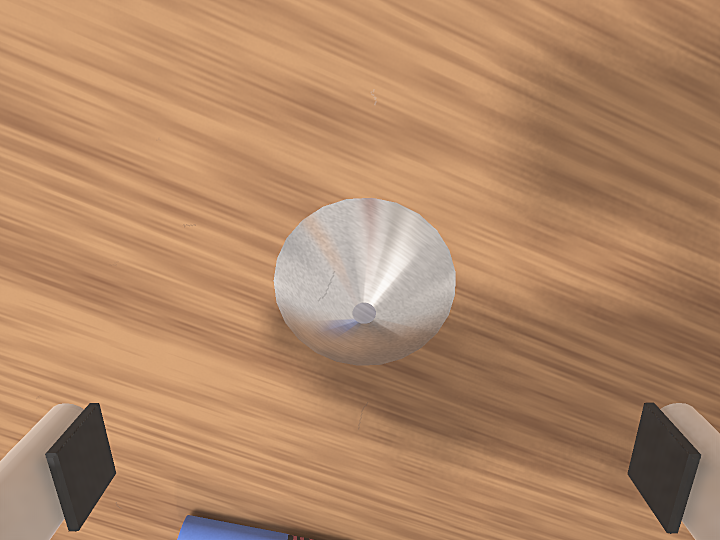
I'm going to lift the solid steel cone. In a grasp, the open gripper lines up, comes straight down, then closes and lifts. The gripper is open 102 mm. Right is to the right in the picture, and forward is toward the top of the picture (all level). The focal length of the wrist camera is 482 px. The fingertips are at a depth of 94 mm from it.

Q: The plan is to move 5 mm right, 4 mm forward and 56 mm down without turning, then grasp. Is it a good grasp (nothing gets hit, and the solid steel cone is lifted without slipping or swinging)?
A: No

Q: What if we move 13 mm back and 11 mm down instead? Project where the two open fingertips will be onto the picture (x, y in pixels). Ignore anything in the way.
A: [141, 450] and [595, 451]

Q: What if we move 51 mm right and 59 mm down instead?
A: [369, 309] and [703, 308]
